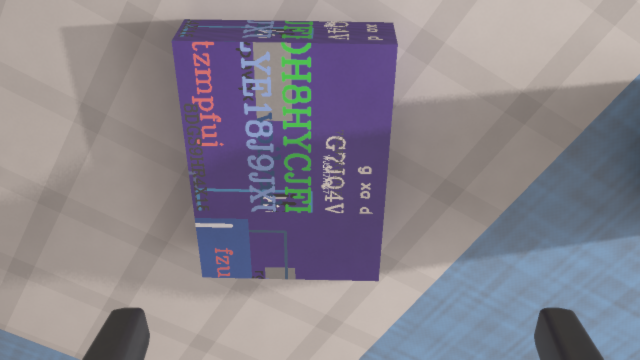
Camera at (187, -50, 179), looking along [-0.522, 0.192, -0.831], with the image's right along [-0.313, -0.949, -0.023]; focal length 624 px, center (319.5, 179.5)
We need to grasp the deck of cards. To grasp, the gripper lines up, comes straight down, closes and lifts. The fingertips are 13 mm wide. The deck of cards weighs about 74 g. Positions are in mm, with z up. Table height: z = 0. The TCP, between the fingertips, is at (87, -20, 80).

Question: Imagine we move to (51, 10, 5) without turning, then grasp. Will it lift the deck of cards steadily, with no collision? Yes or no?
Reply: Yes

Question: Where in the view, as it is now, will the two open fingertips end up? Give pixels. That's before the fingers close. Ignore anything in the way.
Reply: (172, 252) and (412, 252)
